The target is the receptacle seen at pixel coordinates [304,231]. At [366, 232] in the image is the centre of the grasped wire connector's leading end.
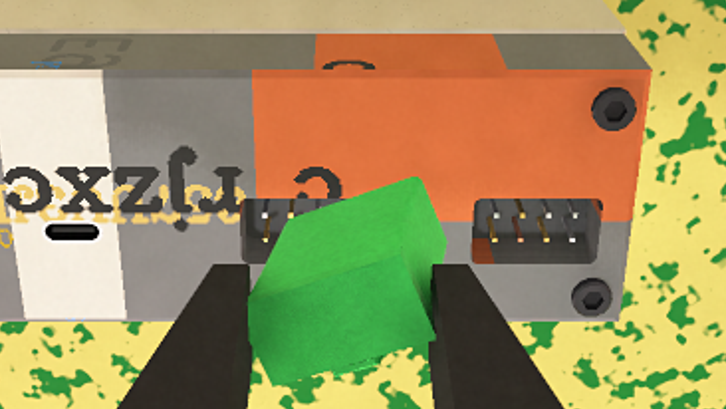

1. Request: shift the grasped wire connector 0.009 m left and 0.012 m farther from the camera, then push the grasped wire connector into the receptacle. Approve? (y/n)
No. Tilt the grasped wire connector's rear end 10 degrees right, pivoting on its leading end. Twist it 23 degrees clockwise, as seen from its rear end. Then make that move, and guide it straight in.

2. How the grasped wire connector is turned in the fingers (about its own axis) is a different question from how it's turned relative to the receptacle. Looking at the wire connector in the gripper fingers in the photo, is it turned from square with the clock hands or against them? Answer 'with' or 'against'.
against

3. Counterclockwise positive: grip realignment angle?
-23°

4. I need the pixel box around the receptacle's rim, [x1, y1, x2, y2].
[238, 198, 368, 264]

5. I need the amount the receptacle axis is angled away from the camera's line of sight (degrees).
24 degrees

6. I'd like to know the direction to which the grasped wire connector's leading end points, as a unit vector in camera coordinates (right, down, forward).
[0.17, -0.49, 0.86]

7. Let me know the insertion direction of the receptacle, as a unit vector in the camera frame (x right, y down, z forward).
[0.00, -0.49, 0.87]

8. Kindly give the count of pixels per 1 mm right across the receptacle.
6.3

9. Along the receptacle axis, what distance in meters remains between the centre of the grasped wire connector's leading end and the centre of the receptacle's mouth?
0.027 m

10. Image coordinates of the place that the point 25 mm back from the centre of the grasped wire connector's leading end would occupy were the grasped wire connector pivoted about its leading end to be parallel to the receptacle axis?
[370, 321]

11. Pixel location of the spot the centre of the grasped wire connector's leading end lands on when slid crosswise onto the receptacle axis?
[299, 309]

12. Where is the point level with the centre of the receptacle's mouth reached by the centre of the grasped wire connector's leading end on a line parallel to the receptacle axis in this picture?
[363, 161]
